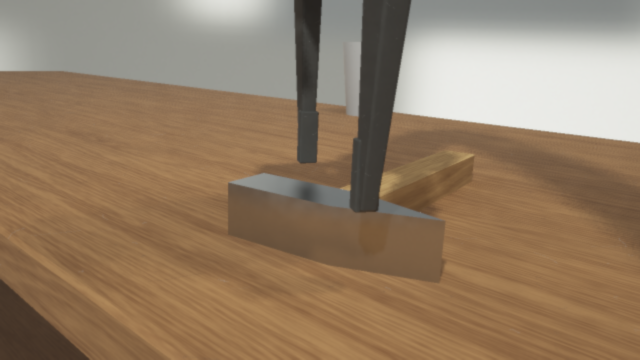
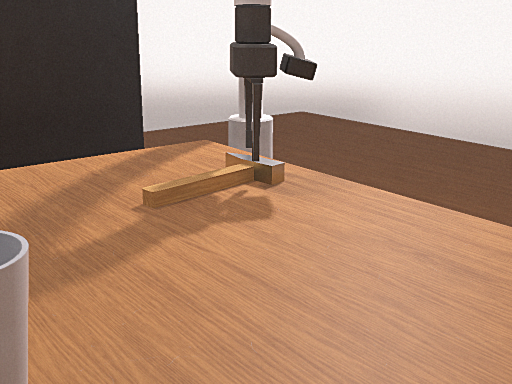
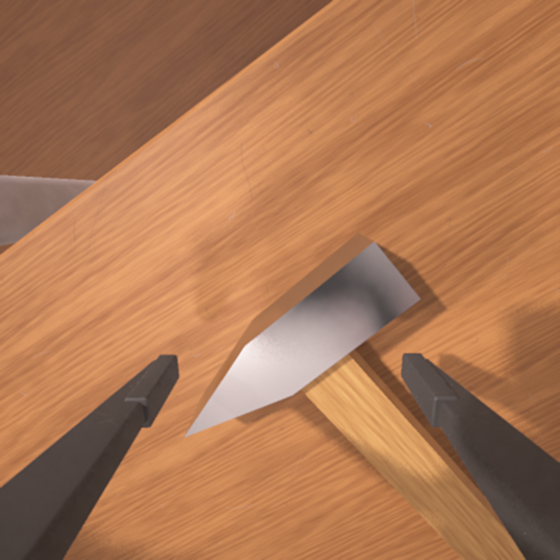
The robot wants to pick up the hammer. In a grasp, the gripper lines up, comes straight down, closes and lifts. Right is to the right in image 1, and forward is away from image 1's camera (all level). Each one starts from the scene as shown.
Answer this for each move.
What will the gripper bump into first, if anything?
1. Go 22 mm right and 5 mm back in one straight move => Nothing
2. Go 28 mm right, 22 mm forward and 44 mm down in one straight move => The hammer
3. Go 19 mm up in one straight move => Nothing
